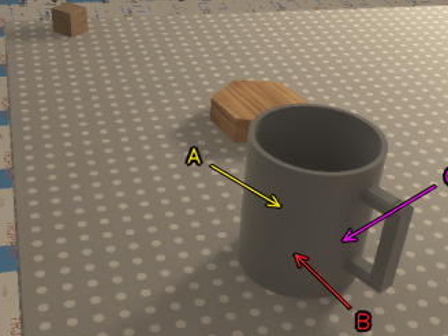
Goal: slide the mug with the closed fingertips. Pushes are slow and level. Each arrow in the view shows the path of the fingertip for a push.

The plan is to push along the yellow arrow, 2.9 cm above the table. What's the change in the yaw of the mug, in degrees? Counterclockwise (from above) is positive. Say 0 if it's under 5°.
0
